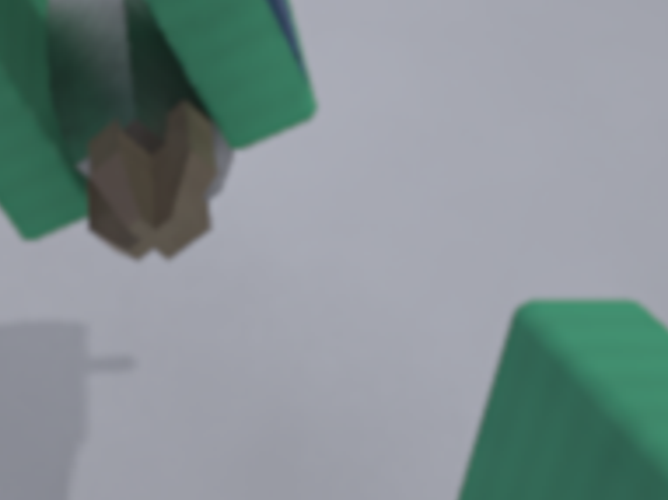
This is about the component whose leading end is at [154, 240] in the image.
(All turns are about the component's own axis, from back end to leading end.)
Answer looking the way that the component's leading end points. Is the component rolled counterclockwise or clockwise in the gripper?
Clockwise
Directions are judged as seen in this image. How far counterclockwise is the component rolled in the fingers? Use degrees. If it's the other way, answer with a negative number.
17
